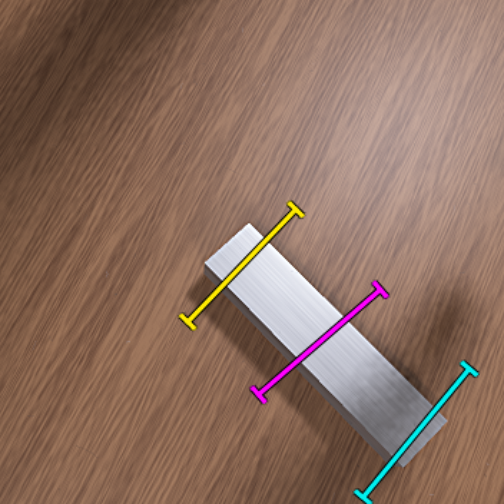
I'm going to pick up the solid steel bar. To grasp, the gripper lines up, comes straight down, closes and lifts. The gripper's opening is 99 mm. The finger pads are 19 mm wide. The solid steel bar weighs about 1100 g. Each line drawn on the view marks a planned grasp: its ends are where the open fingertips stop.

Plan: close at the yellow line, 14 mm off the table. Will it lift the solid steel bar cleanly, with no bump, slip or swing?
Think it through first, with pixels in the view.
Open fingertips: (187, 321) and (295, 209)
Way in: clear.
The fingers overlap it by 9 mm from their tips.
Width at the pads: 37 mm
Once gripped, the pads press on it head-on.
Weight: about 1100 g
Center of mass: (317, 342), 65 mm horizontally from the middle of where it's gripped
That's more twist than the pads can resist.
Answer: No.
